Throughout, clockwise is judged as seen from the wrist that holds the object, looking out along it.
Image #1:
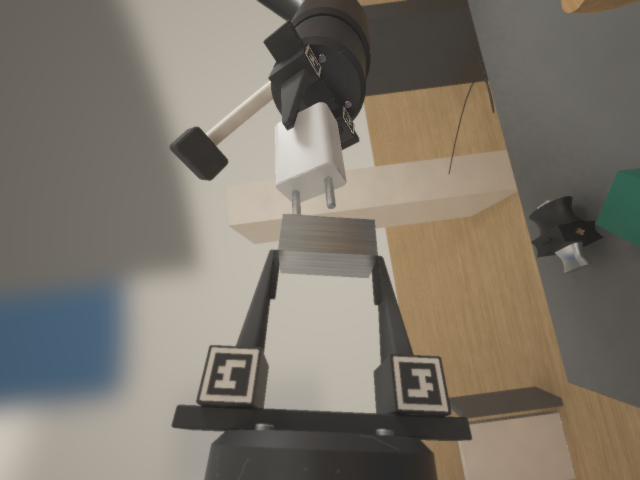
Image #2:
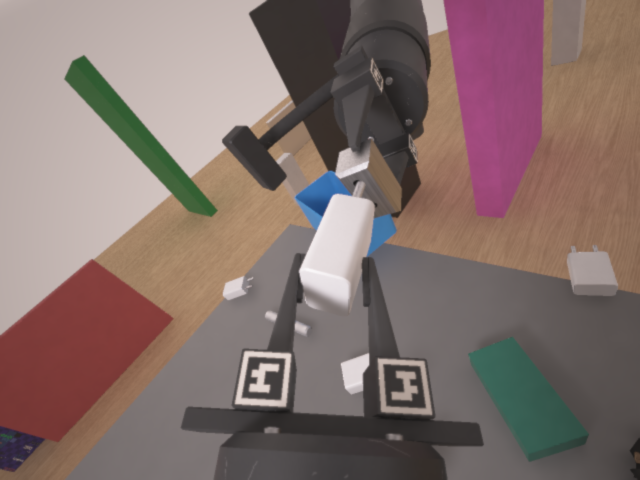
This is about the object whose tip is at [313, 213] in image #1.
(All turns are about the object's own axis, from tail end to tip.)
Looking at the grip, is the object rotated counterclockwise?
yes
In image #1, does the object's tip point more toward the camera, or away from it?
toward
